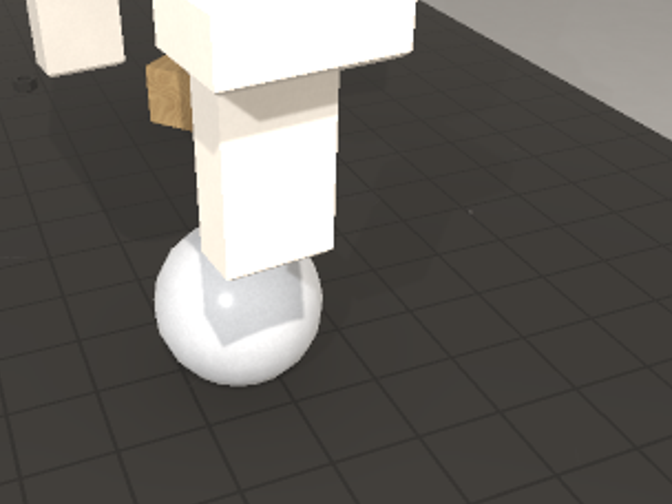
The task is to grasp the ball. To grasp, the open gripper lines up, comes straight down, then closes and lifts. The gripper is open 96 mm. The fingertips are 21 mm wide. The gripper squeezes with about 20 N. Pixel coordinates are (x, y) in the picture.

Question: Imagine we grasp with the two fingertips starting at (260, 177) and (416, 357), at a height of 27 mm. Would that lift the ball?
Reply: No
